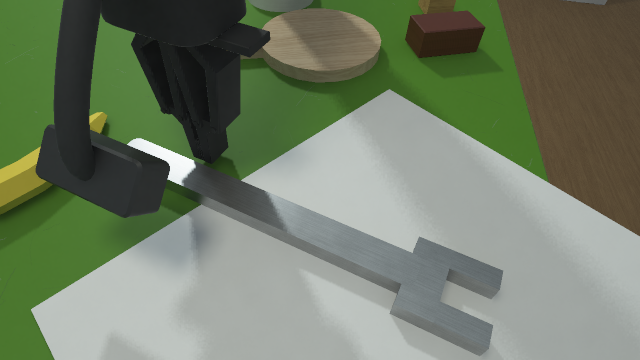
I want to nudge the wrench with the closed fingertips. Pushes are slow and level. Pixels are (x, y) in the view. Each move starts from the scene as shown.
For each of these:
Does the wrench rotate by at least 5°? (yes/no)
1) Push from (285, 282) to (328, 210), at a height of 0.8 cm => yes
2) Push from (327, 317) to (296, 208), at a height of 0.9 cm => no
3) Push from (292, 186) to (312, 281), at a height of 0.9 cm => no
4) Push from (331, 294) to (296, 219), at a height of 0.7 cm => no
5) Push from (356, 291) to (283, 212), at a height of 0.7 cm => no
